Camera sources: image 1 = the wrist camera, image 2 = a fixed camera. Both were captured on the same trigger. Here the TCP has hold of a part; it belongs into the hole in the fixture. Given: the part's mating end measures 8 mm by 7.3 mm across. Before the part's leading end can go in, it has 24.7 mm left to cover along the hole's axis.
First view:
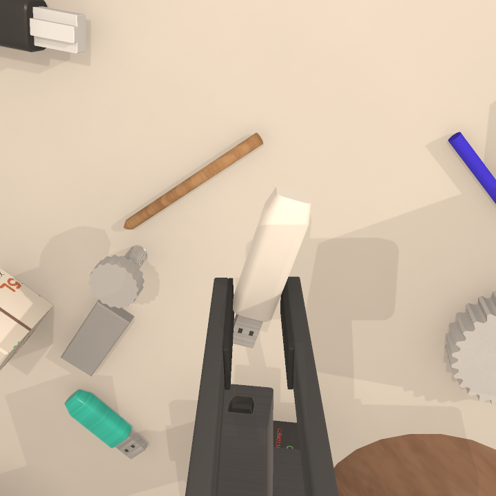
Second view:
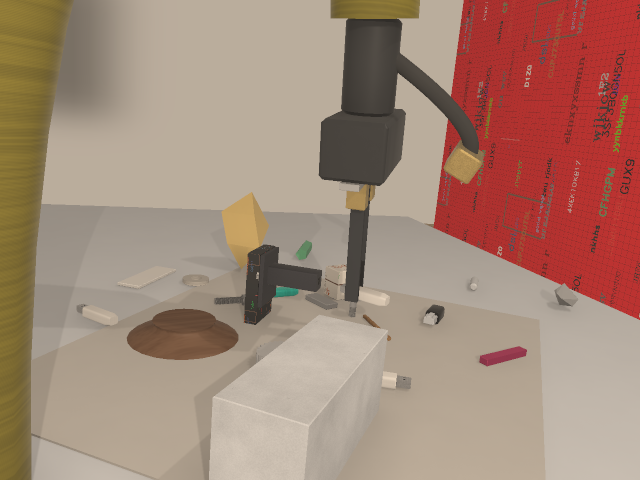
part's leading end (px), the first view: (240, 338)
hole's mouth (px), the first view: (241, 404)
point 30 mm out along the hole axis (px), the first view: (239, 331)
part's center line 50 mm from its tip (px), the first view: (291, 200)
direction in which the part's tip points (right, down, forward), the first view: [-0.28, 0.84, 0.46]
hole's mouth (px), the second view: (319, 280)
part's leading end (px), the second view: (341, 287)
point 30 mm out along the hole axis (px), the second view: (347, 285)
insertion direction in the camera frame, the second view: [-0.96, -0.14, 0.25]
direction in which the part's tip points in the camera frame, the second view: [-0.83, -0.20, 0.52]
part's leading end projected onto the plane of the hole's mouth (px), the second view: (318, 284)
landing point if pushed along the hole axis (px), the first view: (242, 397)
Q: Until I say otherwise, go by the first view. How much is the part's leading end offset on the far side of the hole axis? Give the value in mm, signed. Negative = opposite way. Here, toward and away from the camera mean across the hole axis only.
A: 3
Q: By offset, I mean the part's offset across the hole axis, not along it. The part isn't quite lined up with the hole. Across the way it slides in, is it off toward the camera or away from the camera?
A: away
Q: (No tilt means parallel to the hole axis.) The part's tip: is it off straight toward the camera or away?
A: Away, by 2°.
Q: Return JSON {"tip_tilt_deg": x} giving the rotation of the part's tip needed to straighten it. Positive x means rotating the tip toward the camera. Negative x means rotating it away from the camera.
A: {"tip_tilt_deg": 2}
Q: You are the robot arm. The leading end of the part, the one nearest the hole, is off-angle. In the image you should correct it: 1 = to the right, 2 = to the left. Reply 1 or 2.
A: 1
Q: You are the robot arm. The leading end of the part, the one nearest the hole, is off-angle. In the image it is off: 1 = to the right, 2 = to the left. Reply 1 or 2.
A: 2
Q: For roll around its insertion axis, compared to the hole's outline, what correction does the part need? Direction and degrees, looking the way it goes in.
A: Clockwise 8°
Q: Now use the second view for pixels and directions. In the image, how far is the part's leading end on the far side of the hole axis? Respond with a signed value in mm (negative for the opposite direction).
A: 1
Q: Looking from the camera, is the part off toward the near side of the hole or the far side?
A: Far side
